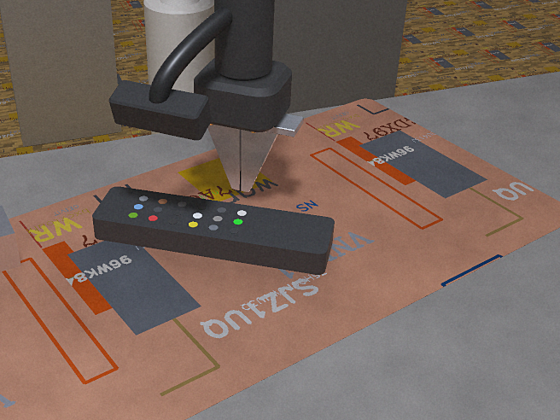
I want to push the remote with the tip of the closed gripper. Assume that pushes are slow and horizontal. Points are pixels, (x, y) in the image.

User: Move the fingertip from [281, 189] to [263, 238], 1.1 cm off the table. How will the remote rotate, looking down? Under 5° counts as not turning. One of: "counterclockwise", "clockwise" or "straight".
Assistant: clockwise
